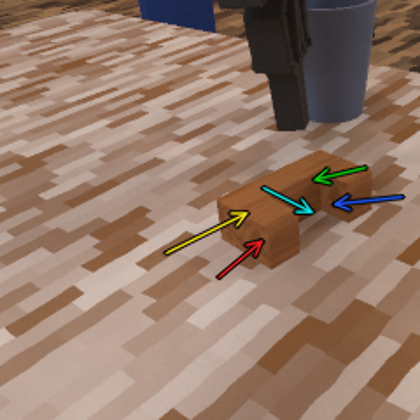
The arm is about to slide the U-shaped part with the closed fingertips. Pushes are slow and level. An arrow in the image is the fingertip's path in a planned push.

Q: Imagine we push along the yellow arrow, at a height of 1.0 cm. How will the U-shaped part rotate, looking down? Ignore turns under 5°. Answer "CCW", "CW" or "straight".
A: CW
